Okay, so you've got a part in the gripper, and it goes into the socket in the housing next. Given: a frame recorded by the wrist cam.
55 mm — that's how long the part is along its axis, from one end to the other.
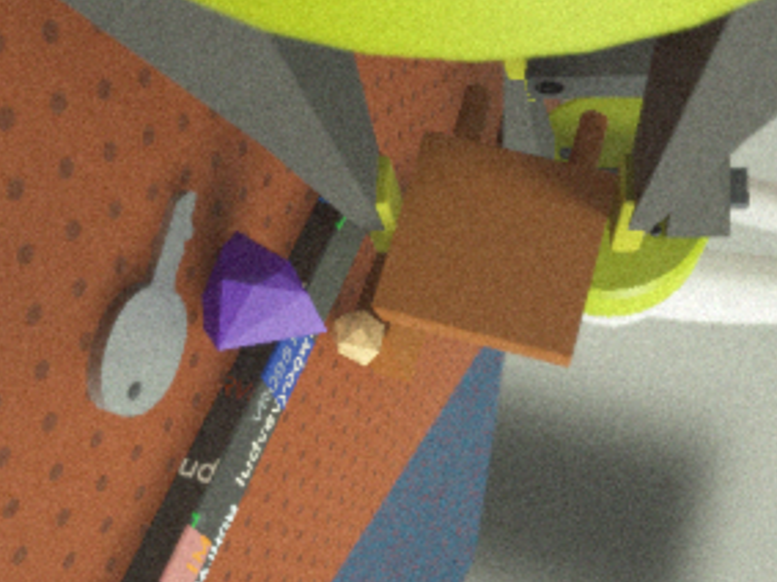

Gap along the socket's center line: 6 mm
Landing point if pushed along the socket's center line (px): [538, 75]
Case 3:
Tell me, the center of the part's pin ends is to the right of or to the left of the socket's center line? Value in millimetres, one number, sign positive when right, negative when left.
-16
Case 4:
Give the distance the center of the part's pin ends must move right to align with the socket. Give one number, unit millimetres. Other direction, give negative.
16
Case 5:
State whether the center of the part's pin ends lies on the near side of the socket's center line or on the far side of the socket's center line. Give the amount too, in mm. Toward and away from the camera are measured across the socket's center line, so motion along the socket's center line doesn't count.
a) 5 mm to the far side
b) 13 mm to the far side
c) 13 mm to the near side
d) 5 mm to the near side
d
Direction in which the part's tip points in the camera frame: [0.26, -0.95, 0.19]
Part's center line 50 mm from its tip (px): [478, 316]
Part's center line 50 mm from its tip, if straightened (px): [529, 323]
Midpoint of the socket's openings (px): [607, 87]
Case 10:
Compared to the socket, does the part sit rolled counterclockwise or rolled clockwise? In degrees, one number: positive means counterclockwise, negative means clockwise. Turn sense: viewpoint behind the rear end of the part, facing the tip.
-5.4
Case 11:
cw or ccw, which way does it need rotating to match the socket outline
ccw
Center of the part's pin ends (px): [537, 102]
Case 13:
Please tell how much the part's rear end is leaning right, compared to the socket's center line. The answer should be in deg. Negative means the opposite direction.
-12.3
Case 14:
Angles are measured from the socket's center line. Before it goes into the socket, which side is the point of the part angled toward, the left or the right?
It's angled toward the right.
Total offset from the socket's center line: 16 mm
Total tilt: 12.3°
